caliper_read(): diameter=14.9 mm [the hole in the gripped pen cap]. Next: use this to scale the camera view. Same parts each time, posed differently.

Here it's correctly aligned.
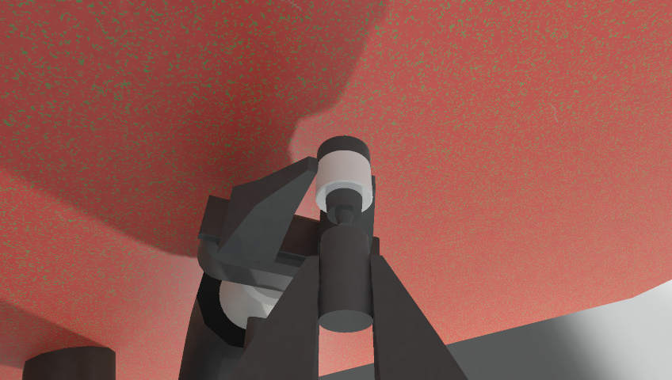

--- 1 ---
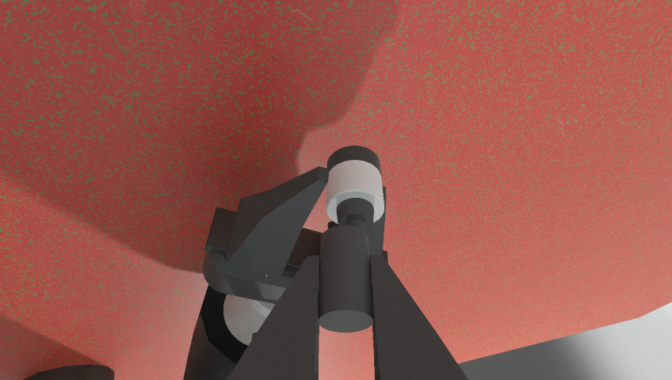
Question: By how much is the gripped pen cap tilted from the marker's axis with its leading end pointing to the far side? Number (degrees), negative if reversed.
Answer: -2.6
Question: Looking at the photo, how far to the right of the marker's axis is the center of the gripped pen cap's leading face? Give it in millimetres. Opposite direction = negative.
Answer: -4.1

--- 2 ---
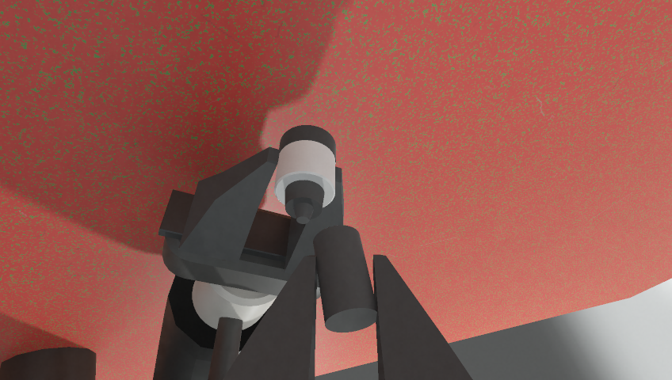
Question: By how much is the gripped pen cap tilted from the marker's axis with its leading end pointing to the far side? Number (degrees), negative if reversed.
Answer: 1.0
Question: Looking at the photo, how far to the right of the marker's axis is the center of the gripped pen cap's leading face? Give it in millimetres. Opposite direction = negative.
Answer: 11.9
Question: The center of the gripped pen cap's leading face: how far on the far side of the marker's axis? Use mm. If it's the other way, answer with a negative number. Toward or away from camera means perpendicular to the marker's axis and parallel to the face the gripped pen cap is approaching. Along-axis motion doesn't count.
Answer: 8.6

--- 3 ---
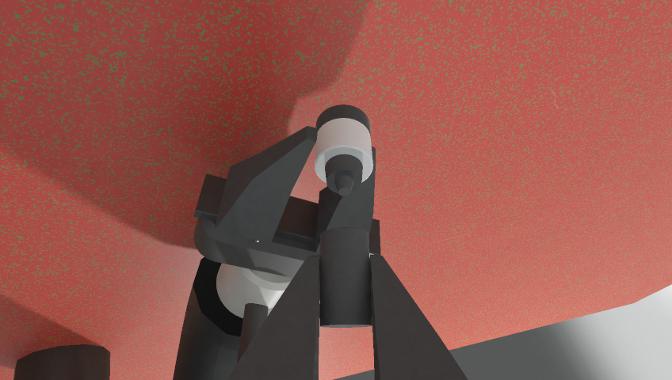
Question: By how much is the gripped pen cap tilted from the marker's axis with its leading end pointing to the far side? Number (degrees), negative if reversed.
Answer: -20.9
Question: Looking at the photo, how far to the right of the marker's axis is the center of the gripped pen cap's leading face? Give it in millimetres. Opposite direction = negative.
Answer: -0.4
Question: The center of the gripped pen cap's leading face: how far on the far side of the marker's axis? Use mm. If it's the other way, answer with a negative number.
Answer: 8.2

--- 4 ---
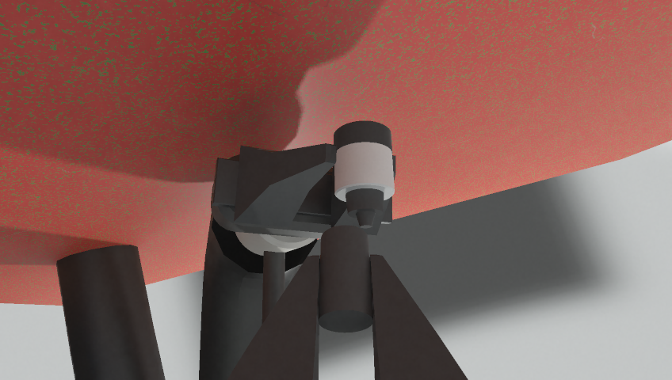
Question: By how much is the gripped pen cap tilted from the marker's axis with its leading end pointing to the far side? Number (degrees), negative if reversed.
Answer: 21.0
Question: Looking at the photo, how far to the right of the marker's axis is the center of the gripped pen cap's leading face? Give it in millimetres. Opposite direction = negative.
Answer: -7.7
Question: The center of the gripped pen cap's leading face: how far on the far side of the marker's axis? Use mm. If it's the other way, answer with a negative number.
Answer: -0.6
